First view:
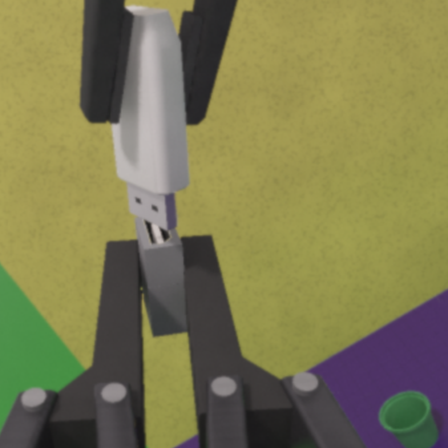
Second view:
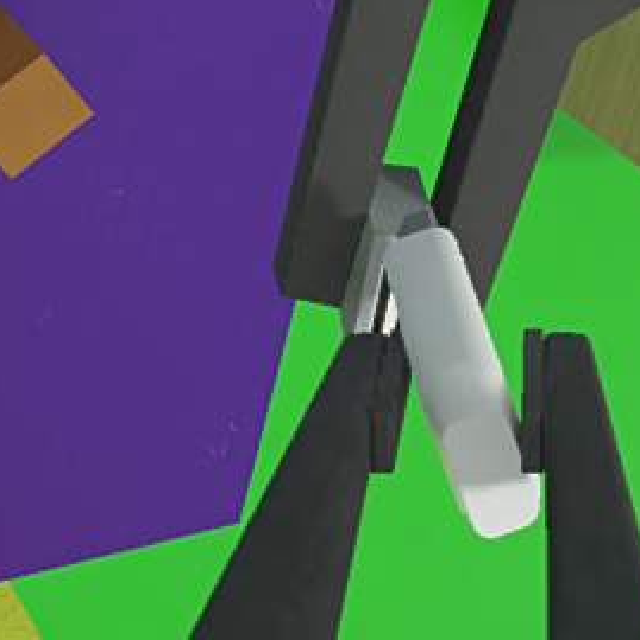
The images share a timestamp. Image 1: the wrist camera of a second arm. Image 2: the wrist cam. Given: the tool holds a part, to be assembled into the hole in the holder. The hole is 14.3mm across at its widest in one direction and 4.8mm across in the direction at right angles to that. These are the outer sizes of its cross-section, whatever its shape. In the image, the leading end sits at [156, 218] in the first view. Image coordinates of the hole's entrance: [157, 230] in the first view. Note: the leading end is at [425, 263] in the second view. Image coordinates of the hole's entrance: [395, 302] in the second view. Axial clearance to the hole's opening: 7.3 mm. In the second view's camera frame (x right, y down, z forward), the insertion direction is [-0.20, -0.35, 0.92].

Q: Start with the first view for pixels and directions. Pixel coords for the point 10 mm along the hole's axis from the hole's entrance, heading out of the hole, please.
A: [153, 191]
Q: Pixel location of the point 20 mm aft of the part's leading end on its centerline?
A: [148, 133]
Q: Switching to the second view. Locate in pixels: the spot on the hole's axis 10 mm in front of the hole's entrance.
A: [405, 341]
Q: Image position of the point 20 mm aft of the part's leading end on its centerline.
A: [451, 344]
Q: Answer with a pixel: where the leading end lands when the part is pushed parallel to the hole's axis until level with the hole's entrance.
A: [417, 236]
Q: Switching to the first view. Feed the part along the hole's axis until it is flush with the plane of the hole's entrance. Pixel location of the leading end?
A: [158, 248]
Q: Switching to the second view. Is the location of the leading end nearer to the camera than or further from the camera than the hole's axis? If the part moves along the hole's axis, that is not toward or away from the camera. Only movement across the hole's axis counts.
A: Nearer
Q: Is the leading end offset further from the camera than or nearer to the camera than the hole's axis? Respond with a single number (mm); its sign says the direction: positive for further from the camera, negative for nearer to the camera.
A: -8
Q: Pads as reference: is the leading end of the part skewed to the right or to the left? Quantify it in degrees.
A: Left, 12°
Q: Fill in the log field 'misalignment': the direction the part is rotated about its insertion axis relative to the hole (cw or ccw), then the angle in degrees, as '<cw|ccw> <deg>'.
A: ccw 29
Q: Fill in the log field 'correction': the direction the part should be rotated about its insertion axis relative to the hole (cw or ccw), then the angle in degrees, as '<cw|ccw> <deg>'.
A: cw 29
